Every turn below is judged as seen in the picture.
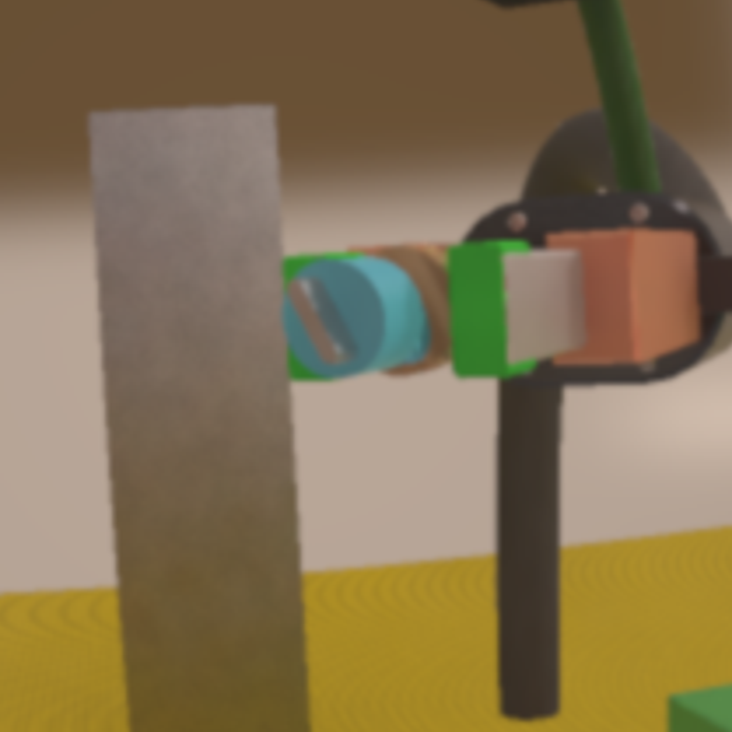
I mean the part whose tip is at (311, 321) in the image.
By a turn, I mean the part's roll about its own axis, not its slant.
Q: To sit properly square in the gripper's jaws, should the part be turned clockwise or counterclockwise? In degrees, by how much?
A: clockwise, 27.8 degrees
